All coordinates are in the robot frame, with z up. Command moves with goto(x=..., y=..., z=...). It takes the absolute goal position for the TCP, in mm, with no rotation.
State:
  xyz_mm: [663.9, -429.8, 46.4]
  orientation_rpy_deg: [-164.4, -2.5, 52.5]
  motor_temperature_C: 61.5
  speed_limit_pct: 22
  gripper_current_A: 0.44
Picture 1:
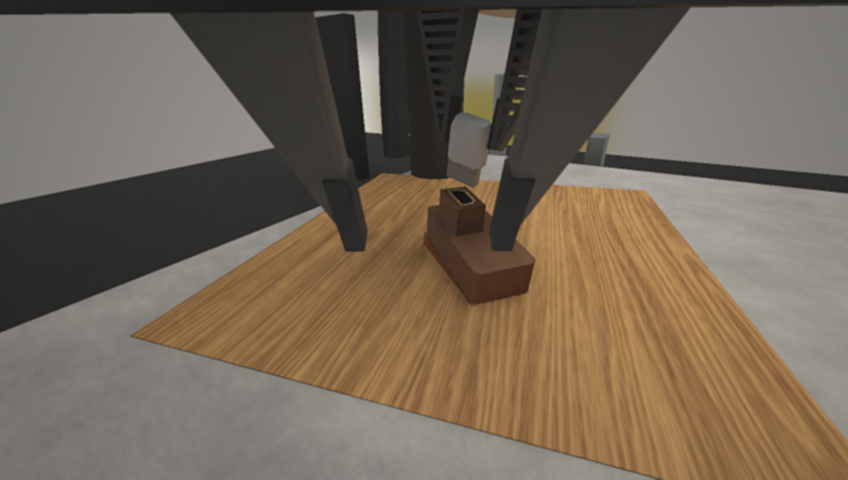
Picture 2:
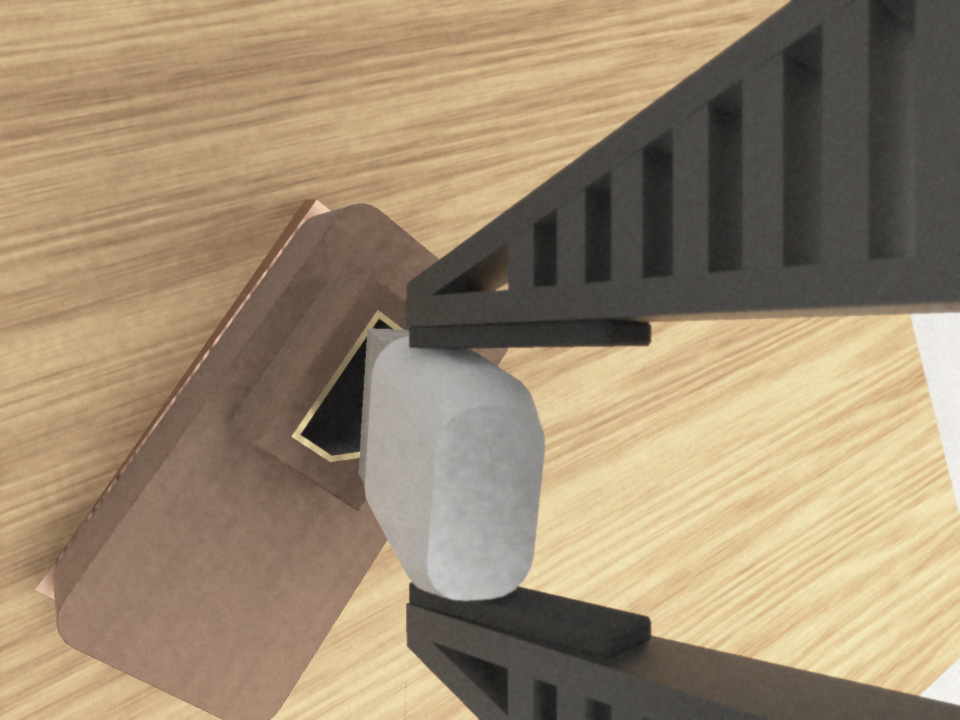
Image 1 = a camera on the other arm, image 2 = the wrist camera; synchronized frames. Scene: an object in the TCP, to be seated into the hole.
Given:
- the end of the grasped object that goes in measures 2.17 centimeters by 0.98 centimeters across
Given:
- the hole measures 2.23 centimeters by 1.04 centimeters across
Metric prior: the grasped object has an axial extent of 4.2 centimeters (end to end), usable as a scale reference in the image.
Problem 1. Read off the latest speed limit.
22%
